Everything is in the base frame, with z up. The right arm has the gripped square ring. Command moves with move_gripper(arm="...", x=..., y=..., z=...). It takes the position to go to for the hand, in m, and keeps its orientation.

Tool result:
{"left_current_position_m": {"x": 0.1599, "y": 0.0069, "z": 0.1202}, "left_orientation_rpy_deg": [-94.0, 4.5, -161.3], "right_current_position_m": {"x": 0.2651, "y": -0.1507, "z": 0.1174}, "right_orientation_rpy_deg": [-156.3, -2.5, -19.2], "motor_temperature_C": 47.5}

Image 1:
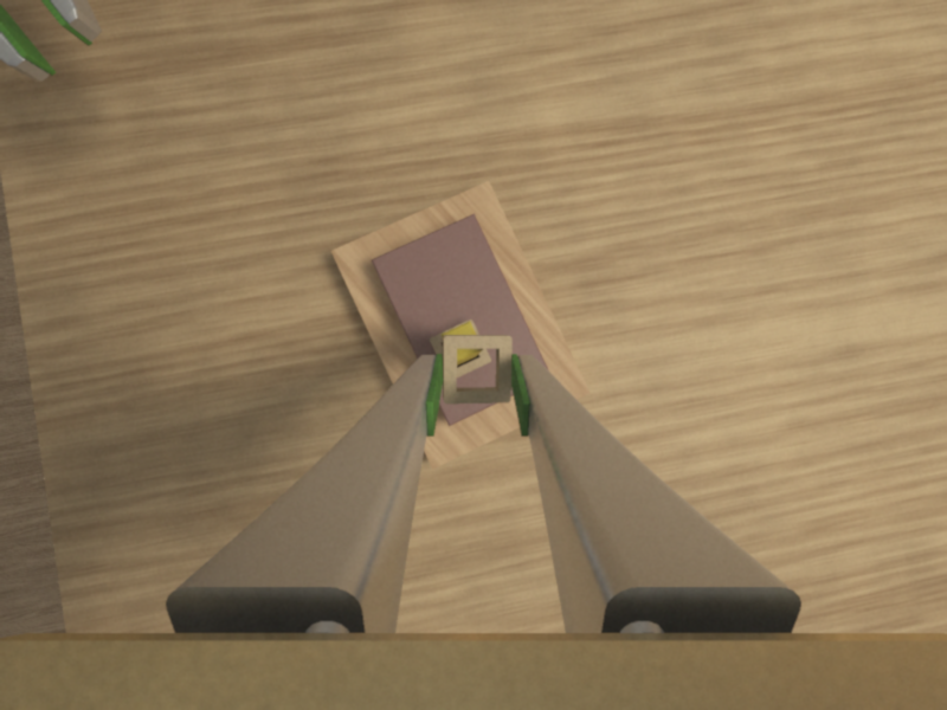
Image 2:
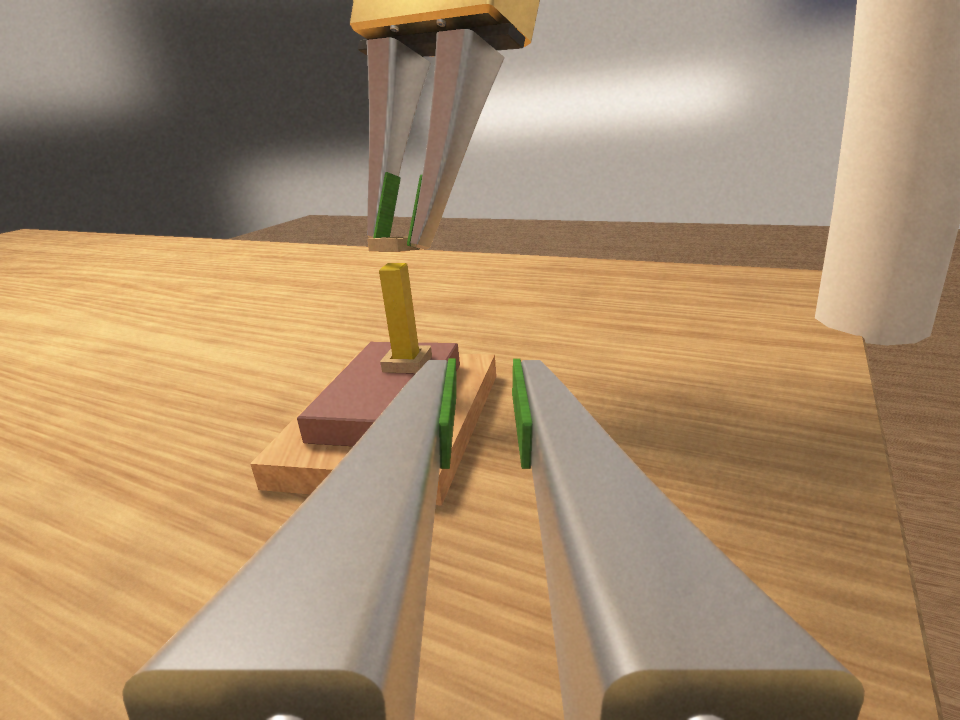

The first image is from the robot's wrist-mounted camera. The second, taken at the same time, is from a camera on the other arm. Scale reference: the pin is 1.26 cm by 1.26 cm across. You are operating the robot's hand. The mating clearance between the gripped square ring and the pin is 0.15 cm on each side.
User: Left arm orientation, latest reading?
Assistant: [-94.0, 4.5, -161.3]
